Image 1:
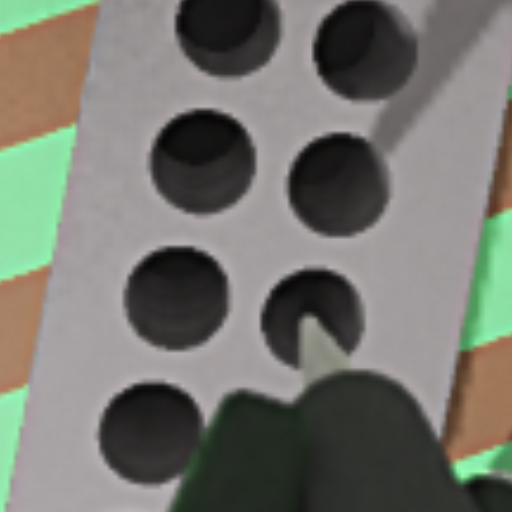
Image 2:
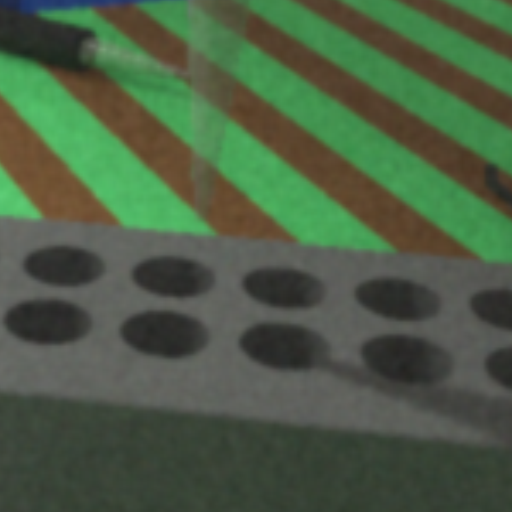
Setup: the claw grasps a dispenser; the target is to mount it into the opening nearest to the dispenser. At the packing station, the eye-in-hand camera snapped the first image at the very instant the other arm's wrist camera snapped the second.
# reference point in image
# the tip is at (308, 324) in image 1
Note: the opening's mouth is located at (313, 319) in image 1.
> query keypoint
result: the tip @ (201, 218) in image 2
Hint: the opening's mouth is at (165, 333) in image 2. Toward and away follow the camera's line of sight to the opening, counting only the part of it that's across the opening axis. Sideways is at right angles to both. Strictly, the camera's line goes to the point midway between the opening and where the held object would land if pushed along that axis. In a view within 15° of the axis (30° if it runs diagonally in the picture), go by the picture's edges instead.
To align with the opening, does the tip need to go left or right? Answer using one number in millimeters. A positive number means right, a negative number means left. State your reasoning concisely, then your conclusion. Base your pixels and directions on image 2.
Tip at (201, 218), opening at (165, 333)
Gap along the axis ≈ 16.1 mm
Pushed straight in, it lands at (193, 325)
Its miss has a component of 26.9 px right
Scale that way ≈ 7.45 px/mm
Offset = 26.9 / 7.45 = 3.6 mm
=> -3.6
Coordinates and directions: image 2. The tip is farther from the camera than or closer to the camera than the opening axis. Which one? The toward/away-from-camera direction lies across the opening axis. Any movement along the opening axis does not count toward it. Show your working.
Image 2: tip at (201, 218), opening at (165, 333)
Image 1: tip at (308, 324), opening at (313, 319)
Let g be the gap along the axis, d the offset away from image 2's camera, and s the offset to the right in image 2
s ≈ 3.6 mm
In image 2 it looks 15.3 mm out along the axis: 0.86 g + 0.51 d - 0.01 s = 15.3
In image 1 it looks -0.6 mm across the axis (right is positive): -0.87 d + 0.5 s = -0.6
Solving: g = 16.2 mm, d = 2.8 mm
=> Farther
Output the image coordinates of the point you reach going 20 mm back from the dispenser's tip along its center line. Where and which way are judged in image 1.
(330, 384)
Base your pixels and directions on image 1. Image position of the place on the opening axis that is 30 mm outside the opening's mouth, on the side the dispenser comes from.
(346, 404)
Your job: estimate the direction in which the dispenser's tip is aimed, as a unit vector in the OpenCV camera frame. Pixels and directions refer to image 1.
[-0.12, -0.06, 0.99]
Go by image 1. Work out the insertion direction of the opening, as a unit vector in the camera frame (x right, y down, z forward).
[-0.12, -0.06, 0.99]
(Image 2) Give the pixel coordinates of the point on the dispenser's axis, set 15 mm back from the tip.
(209, 113)
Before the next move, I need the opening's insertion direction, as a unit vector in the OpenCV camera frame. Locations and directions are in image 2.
[-0.03, 0.93, 0.38]
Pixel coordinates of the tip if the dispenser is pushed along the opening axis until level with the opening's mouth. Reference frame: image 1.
(294, 286)
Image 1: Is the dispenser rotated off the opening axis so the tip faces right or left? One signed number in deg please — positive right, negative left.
0
